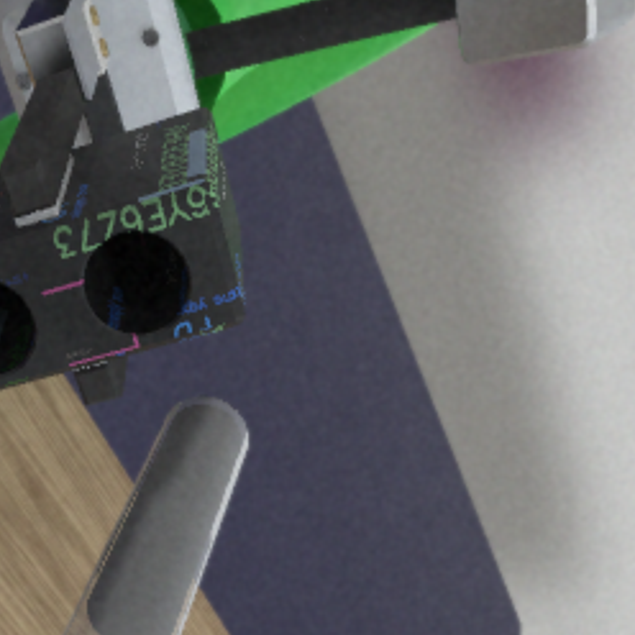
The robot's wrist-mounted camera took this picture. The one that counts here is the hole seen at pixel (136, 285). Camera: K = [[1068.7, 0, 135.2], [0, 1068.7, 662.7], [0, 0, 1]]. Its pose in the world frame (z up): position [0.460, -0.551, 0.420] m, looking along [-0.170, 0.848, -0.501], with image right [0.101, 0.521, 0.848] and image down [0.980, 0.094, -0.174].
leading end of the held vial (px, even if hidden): [207, 432]
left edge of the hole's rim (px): [83, 282]
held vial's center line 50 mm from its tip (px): [146, 576]
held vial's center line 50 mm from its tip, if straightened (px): [206, 580]
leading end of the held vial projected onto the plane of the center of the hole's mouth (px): [207, 396]
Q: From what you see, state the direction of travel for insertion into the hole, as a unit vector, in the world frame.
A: [-0.78, 0.59, -0.21]
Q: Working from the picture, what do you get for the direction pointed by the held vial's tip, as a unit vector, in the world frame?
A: [-0.74, 0.67, -0.02]
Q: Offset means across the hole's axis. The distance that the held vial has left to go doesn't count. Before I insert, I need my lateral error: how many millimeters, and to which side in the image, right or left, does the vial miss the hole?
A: 16.3 mm, right
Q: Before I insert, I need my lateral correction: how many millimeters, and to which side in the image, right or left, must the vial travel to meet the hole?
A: 16.3 mm, left
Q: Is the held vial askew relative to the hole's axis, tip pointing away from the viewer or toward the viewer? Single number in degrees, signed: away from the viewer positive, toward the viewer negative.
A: -1
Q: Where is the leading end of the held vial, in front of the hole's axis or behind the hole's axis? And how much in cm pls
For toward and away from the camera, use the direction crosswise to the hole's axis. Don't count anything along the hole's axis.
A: behind, 2.40 cm
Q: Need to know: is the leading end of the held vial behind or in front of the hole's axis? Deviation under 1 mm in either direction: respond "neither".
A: behind
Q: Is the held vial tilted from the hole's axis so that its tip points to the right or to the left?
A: right
